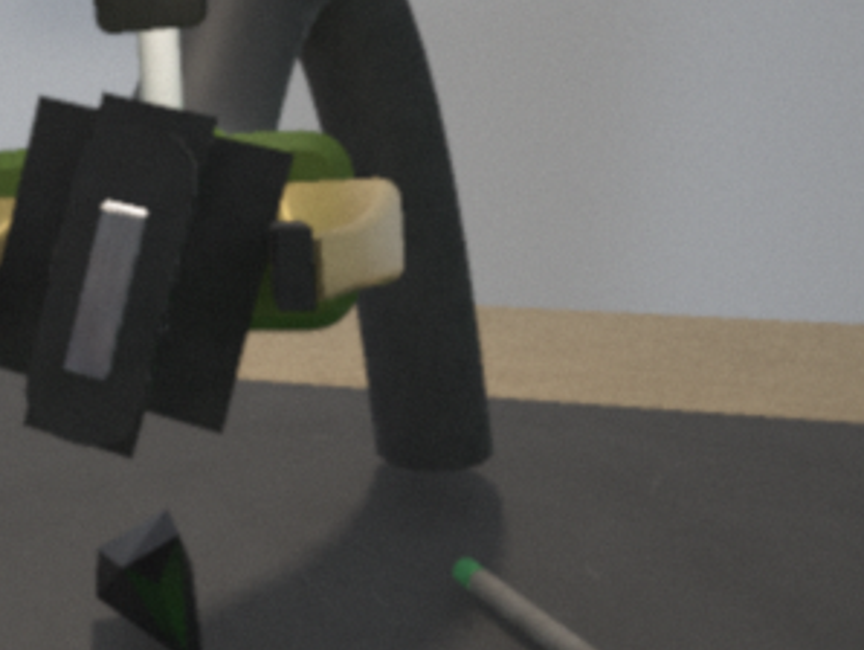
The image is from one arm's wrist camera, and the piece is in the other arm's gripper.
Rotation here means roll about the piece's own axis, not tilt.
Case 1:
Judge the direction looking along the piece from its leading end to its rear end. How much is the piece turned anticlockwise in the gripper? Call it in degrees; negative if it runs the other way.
-17
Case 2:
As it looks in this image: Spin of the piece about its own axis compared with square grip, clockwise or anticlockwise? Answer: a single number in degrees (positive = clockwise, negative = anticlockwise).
17
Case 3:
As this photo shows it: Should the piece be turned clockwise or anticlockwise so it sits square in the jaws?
Anticlockwise
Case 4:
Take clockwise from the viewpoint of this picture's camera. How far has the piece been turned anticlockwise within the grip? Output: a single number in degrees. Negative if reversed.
-17
